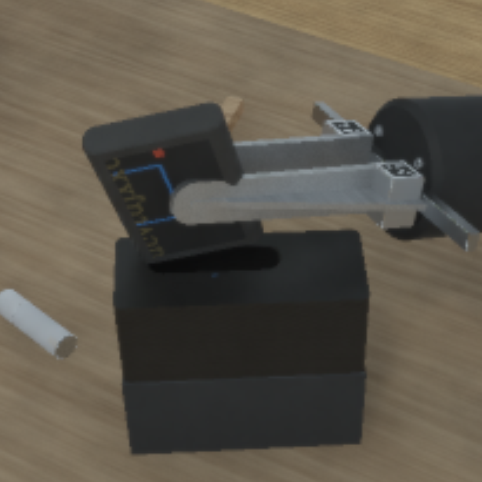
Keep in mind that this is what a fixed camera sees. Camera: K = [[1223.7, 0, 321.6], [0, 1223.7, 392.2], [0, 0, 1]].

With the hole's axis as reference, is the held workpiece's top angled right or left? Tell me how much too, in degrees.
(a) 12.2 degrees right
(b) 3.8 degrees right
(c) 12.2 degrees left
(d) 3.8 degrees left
c
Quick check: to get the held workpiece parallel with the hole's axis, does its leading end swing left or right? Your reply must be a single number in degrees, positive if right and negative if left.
-12.2
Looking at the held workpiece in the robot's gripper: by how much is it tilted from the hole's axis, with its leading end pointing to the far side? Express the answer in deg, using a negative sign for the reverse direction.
14.4
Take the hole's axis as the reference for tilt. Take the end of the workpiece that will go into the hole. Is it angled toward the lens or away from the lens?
Away from the lens
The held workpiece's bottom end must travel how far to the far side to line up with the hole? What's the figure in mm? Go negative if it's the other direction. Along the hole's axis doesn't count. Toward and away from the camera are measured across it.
-4.1
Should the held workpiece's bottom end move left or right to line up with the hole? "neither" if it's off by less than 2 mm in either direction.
right
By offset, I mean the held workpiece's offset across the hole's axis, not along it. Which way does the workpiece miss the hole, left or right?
left
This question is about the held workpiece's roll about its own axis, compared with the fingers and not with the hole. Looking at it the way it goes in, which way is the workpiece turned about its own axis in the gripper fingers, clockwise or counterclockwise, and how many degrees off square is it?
26.1° clockwise
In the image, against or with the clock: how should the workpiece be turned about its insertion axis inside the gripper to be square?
against the clock
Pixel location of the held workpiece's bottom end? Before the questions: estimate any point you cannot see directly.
(201, 241)
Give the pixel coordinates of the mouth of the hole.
(214, 258)
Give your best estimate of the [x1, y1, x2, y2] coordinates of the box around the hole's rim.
[148, 245, 279, 272]
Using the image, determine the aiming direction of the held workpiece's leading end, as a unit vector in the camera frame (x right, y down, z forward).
[0.16, 0.46, 0.88]
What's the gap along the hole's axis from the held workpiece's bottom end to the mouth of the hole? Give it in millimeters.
6.8 mm
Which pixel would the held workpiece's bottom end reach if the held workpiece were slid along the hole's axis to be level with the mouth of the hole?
(201, 252)
